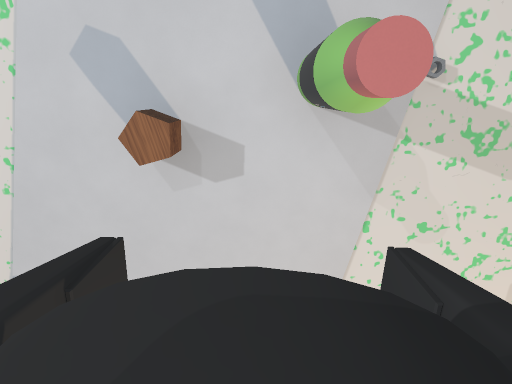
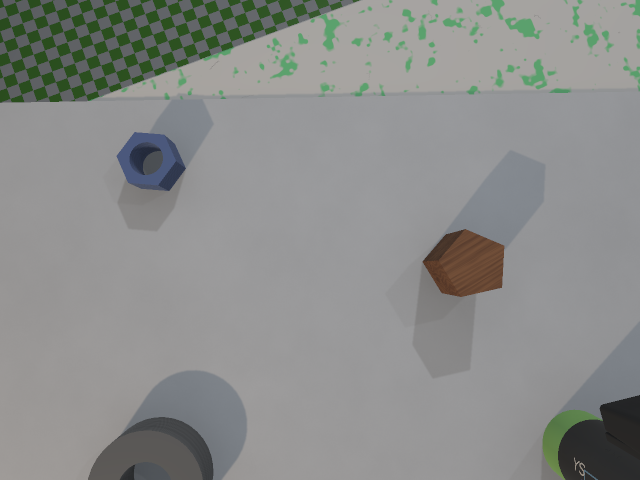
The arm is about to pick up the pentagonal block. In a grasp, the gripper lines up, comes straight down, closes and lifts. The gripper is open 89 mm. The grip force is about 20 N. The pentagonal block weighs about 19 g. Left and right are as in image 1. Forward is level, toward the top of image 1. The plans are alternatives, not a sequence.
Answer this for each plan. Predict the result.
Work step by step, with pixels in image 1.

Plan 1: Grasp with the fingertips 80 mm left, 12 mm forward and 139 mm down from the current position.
Open fingertips: [96, 153] and [211, 157]
Their height above the table: 14 mm
Way in: clear.
The fingers overlap it by 18 mm from their tips.
Width at the pads: 31 mm
Once gripped, the pads press on it about 20° from head-on.
Weight: about 19 g
Center of mass: [154, 136], 13 mm horizontally from the middle of where it's gripped
The pads can hold that.
Answer: It's held firmly, and lifts cleanly.

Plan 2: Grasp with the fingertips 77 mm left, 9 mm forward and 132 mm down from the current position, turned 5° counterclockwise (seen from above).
Open fingertips: [96, 164] and [214, 157]
Their height above the table: 21 mm
Way in: clear.
The fingers overlap it by 11 mm from their tips.
Width at the pads: 27 mm
Once gripped, the pads press on it about 20° from head-on.
Weight: about 19 g
Center of mass: [154, 136], 14 mm horizontally from the middle of where it's gripped
The pads can hold that.
Answer: It's held firmly, and lifts cleanly.

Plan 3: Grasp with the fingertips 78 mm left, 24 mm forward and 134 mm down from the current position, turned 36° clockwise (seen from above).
Open fingertips: [100, 101] and [201, 176]
Their height above the table: 19 mm
Way in: clear.
The fingers overlap it by 13 mm from their tips.
Width at the pads: 35 mm
Once gripped, the pads press on it head-on.
Weight: about 19 g
Center of mass: [154, 136], 2 mm horizontally from the middle of where it's gripped
The pads can hold that.
Answer: It's held firmly, and lifts cleanly.

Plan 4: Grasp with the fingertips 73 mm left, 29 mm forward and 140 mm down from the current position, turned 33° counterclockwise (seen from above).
Open fingertips: [114, 162] and [209, 101]
Their height above the table: 13 mm
Way in: clear.
The fingers overlap it by 19 mm from their tips.
Width at the pads: 35 mm
Once gripped, the pads press on it head-on.
Weight: about 19 g
Center of mass: [154, 136], 2 mm horizontally from the middle of where it's gripped
The pads can hold that.
Answer: It's held firmly, and lifts cleanly.

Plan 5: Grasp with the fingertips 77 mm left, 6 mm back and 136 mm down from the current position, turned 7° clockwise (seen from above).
Open fingertips: [100, 169] and [215, 188]
Their height above the table: 17 mm
Way in: clear.
Between the pads: nothing. They close 4 mm to the side of it.
Answer: The fingers miss it, and close on air.
